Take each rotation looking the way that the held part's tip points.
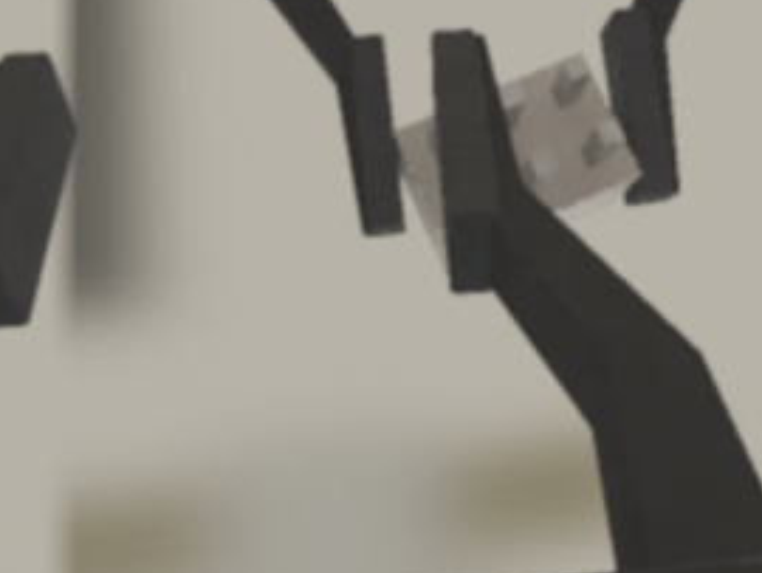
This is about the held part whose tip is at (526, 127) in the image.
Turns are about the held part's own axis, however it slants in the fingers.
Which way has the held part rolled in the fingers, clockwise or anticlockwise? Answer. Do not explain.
Clockwise
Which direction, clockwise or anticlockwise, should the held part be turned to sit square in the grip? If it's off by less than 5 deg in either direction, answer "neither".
Anticlockwise
